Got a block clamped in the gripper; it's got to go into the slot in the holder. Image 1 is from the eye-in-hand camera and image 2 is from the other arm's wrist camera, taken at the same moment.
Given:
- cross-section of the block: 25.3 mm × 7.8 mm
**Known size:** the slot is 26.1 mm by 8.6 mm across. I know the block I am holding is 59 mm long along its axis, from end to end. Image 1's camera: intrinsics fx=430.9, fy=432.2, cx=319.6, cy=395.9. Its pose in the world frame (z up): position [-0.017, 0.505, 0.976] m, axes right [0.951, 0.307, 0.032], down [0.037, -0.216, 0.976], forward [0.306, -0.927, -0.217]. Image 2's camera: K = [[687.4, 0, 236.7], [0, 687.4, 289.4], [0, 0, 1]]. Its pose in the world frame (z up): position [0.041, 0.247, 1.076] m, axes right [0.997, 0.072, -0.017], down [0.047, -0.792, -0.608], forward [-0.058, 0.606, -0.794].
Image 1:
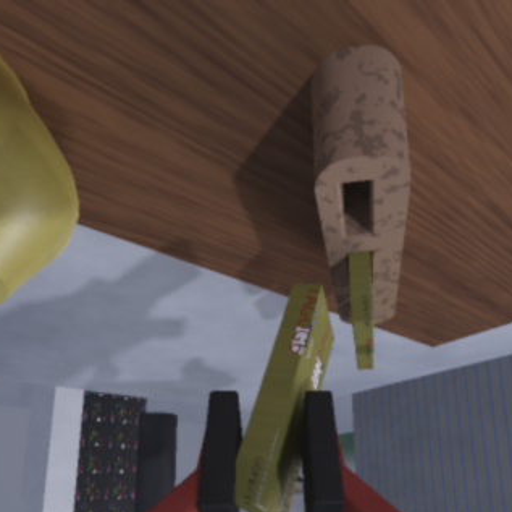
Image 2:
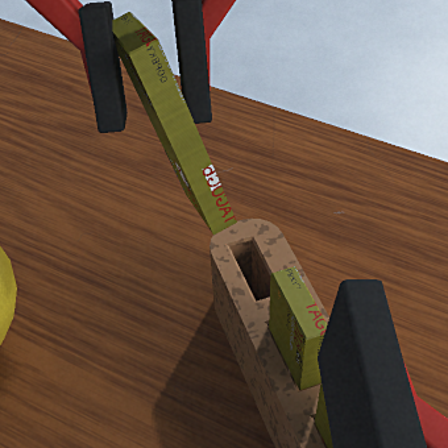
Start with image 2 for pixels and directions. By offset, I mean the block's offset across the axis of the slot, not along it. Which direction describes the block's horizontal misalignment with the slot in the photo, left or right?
Left
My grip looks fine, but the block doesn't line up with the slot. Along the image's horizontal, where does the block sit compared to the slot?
To the left of it.
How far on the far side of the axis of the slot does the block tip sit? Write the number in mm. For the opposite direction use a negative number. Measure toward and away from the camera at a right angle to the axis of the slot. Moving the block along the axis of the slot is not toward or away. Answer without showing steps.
-2.6
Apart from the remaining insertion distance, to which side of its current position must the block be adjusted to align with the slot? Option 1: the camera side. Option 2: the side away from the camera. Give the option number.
2
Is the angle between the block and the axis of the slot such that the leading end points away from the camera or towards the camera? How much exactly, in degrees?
Towards, 8 degrees
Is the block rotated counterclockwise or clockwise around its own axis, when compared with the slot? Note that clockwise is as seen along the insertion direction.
Counterclockwise
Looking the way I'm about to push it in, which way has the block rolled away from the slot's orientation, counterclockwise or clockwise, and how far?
Counterclockwise, 4°.
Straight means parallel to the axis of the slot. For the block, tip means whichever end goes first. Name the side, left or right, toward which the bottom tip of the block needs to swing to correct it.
left
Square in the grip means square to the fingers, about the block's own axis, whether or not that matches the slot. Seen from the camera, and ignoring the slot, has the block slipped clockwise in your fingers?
No
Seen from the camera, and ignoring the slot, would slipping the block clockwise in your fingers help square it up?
Yes
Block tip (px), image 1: (316, 311)
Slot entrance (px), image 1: (356, 212)
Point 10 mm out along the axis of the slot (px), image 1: (358, 241)
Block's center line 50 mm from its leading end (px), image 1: (268, 476)
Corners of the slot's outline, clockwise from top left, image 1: (339, 185), (370, 181), (371, 235), (345, 237)
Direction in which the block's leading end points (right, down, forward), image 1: [0.23, -0.89, 0.39]
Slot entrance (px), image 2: (253, 267)
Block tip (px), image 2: (211, 209)
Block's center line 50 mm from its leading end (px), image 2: (144, 63)
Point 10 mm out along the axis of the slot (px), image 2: (253, 249)
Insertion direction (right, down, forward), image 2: [0.02, 0.61, 0.79]
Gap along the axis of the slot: 32.2 mm
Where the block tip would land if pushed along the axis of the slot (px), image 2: (215, 274)
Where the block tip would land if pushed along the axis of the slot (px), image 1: (313, 213)
